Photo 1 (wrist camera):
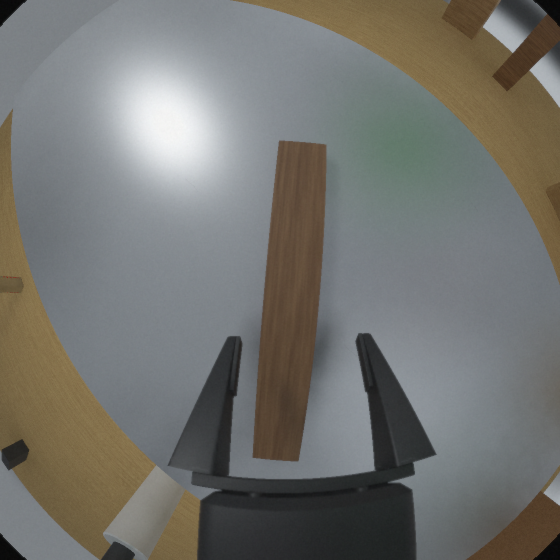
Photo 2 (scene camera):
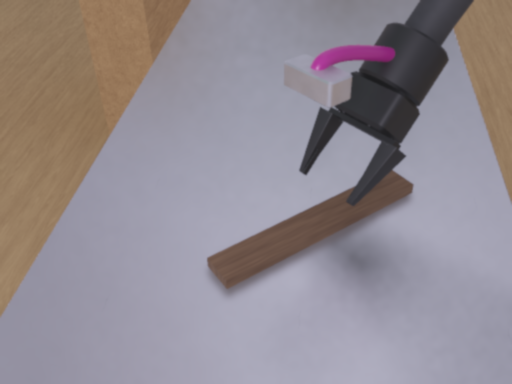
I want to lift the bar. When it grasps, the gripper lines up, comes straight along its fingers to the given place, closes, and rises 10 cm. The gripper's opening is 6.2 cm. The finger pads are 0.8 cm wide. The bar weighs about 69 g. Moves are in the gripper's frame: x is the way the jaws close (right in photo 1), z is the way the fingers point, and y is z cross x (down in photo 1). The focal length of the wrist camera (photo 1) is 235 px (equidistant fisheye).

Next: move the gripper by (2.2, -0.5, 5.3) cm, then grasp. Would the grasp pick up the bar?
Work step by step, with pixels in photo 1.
Open fingertips: (283, 268) and (371, 267)
Their height above the table: 1.0 cm
Way in: a finger hits the bar at (280, 278).
Answer: No

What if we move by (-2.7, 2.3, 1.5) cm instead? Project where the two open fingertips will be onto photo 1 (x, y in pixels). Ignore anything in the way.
(209, 338) and (303, 338)

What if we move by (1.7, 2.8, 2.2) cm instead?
(275, 335) and (364, 331)

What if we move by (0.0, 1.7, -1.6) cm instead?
(243, 379) and (354, 376)

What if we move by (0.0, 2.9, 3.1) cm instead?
(252, 325) and (339, 323)

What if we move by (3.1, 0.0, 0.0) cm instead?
(300, 339) and (406, 332)

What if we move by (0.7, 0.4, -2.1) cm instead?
(252, 379) and (374, 374)
